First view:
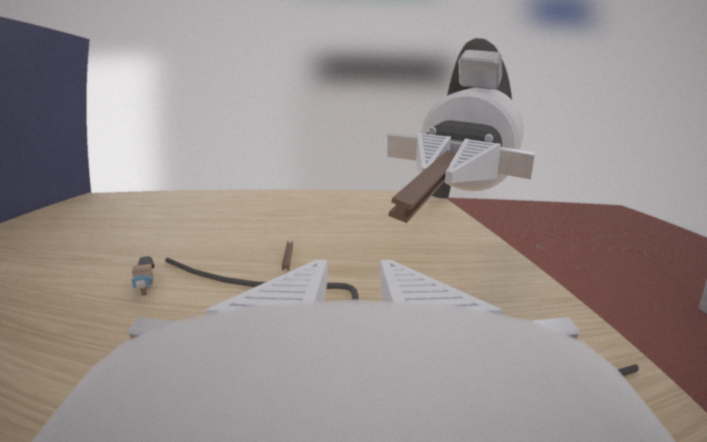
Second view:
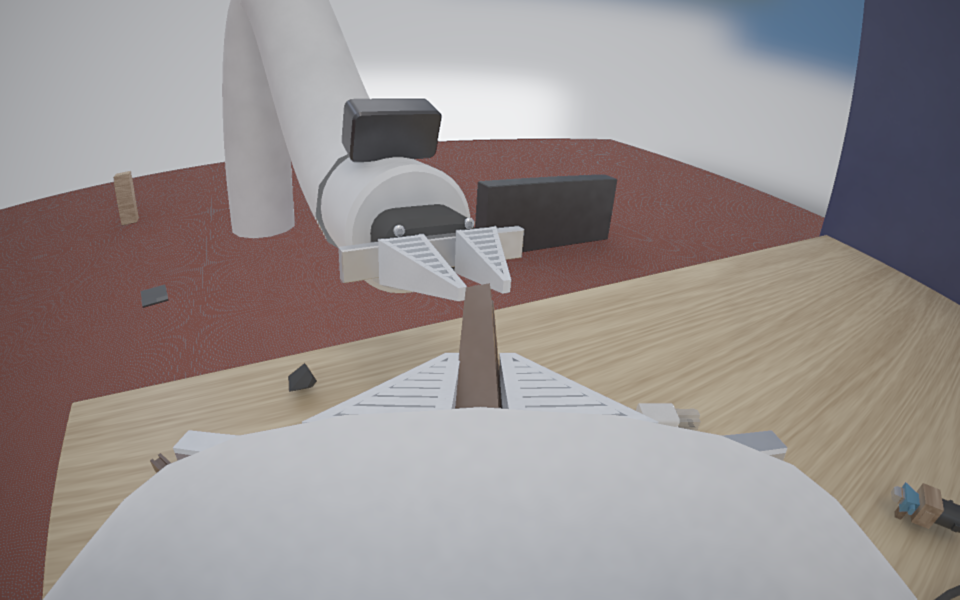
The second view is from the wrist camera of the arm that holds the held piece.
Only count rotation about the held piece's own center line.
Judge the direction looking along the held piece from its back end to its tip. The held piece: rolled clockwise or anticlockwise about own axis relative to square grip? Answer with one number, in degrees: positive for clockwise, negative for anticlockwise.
-10.7
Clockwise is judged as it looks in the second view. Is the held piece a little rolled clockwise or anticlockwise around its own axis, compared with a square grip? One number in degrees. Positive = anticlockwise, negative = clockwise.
10.7
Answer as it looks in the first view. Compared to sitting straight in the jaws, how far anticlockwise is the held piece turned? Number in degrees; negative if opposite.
-10.7
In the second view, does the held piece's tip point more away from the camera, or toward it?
away
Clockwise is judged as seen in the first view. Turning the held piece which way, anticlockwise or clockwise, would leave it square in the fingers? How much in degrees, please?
anticlockwise, 10.7°
